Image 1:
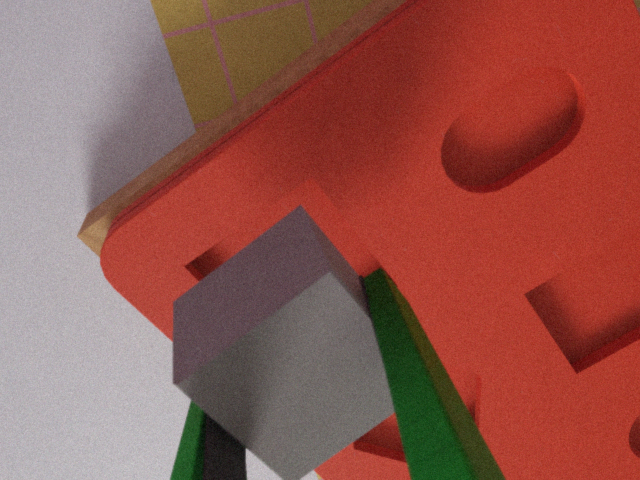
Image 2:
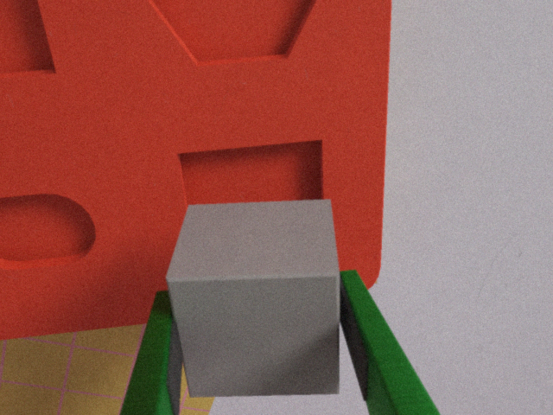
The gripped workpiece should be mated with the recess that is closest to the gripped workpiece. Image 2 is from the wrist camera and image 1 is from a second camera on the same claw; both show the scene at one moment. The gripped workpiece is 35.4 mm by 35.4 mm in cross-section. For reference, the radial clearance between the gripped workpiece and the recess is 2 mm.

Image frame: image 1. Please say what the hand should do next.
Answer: Swing the gripped workpiece's tail end 6° left and 4° farther from the camera, pivoting on its leading end. Shift the gripped workpiece 3.1 mm right and 4.0 mm farther from the camera. Then slide it straight in.
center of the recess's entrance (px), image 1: [294, 276]
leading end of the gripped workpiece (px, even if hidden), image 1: [284, 305]
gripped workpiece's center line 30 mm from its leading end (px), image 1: [307, 383]
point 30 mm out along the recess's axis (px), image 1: [303, 350]
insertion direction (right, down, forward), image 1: [-0.10, -0.49, 0.86]
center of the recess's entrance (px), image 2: [255, 209]
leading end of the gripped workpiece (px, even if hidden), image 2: [264, 258]
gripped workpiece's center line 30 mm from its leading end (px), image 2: [258, 338]
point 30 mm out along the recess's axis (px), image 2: [264, 270]
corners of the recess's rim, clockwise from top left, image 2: [177, 153], [322, 139], [324, 258], [196, 272]
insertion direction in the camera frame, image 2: [-0.10, -0.49, 0.86]
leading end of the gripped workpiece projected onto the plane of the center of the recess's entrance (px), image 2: [259, 224]
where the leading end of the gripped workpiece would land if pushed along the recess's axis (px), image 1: [280, 264]
